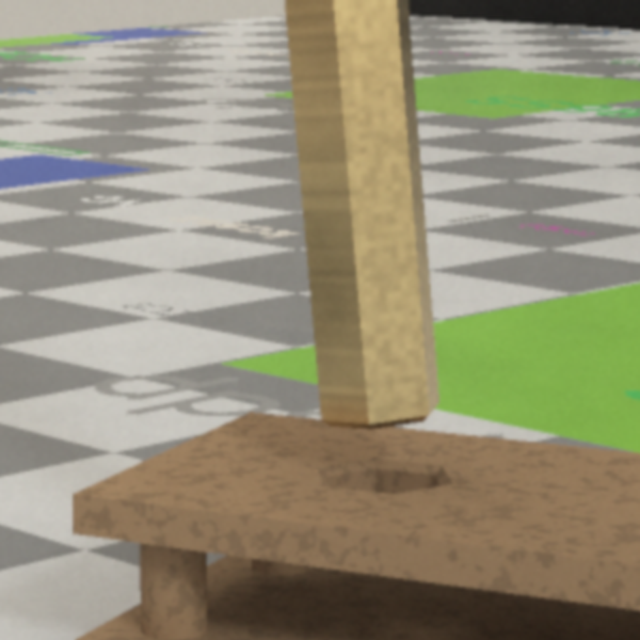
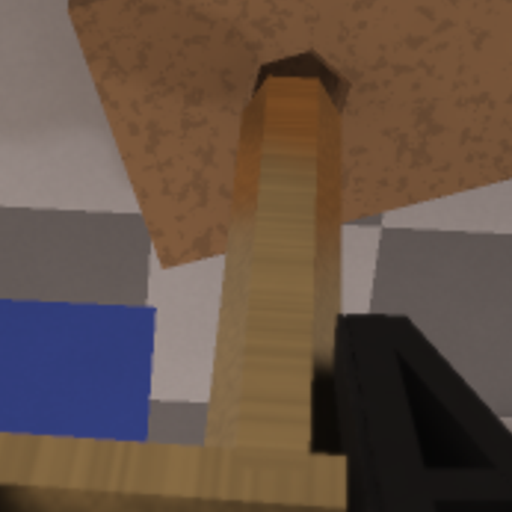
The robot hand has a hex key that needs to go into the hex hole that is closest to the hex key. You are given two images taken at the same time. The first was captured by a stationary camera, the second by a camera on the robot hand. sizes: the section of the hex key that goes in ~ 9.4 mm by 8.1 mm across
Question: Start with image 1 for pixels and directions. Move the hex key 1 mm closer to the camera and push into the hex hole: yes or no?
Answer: No. Tilt the hex key's tail end 5.6 degrees right, pivoting on its tip. Twist it 17.6 degrees counterclockwise, as seen from its tail end. Then make that move, and guide it straight in.
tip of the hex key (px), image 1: (381, 418)
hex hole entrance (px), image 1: (383, 475)
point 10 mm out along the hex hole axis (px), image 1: (386, 344)
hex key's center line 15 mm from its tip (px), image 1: (364, 219)
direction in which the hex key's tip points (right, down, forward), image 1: [0.11, 0.97, 0.21]
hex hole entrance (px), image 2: (296, 98)
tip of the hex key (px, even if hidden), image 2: (291, 112)
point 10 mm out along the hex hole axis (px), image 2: (304, 146)
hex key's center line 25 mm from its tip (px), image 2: (283, 262)
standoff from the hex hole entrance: 4 mm
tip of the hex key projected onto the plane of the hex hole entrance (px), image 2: (288, 93)
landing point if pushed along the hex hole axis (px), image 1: (380, 472)
